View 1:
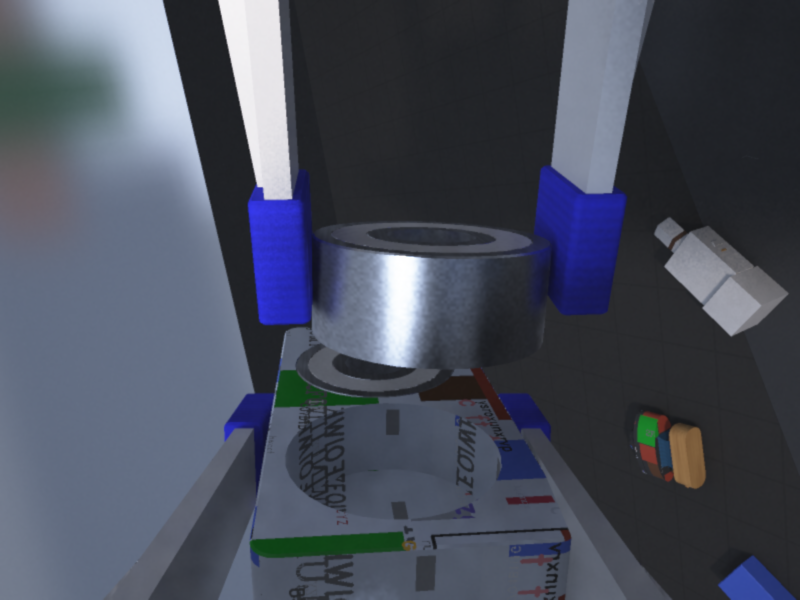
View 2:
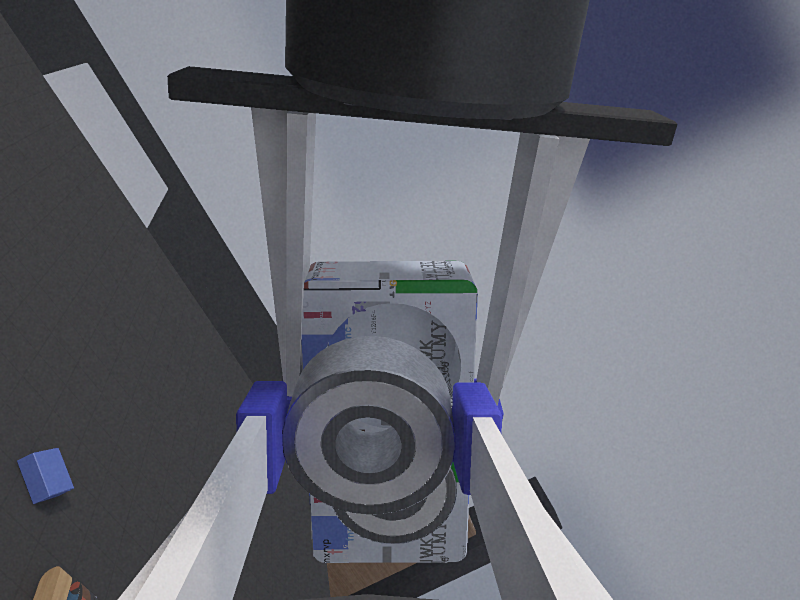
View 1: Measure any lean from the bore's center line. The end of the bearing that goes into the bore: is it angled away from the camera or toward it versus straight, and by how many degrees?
Toward the camera, 3°
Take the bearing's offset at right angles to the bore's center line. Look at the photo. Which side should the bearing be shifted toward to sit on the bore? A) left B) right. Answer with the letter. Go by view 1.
A
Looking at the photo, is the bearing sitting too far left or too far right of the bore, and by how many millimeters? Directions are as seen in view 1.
Too far right, 5 mm
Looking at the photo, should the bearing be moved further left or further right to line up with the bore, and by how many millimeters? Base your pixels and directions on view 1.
Further left, 5 mm
